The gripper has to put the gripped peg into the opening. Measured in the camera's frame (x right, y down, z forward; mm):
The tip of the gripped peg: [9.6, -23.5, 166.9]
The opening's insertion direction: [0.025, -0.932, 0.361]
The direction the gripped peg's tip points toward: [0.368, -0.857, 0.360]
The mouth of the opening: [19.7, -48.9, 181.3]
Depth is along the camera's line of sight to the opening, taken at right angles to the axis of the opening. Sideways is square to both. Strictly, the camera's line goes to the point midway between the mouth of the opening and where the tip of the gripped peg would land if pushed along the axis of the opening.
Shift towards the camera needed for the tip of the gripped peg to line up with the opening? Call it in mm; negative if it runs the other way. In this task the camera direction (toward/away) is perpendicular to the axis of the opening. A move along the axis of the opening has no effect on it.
-5.0

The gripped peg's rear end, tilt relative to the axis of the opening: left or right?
Left

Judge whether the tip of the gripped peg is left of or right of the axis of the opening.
Left

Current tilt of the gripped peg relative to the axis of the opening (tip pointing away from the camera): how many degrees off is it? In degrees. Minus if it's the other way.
3
